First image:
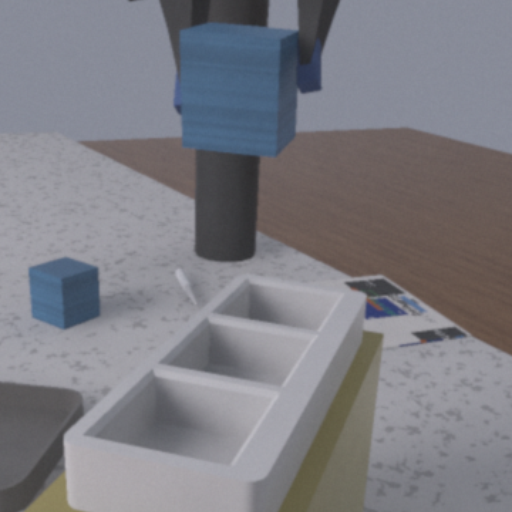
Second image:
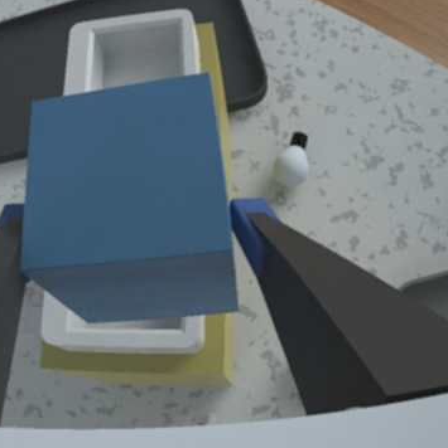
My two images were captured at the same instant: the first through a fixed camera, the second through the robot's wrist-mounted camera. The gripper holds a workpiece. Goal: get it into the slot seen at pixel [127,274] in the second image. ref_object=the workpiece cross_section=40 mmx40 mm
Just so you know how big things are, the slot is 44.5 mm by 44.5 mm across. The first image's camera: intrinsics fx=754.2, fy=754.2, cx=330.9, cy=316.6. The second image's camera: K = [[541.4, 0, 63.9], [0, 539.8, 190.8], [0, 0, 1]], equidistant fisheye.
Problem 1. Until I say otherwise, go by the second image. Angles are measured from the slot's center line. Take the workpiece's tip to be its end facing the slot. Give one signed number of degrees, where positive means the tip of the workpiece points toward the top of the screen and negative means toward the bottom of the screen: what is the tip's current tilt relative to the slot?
-3
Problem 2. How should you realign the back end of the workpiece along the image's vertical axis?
Tilt it down
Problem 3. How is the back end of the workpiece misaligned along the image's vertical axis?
Tilted up
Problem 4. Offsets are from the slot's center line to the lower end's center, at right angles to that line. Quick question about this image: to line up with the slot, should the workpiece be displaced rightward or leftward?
It should be displaced leftward.
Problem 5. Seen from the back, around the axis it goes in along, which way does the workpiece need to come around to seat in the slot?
Clockwise
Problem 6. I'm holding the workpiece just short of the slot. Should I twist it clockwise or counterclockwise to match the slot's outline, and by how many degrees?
Clockwise, 4 degrees.
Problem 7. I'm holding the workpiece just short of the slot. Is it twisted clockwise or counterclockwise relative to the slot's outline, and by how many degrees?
Counterclockwise, 4 degrees.
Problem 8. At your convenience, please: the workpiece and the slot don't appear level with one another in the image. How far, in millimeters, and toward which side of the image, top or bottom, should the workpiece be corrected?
Toward the top, 12.2 mm
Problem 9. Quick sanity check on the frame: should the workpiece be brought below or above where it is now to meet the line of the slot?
Above
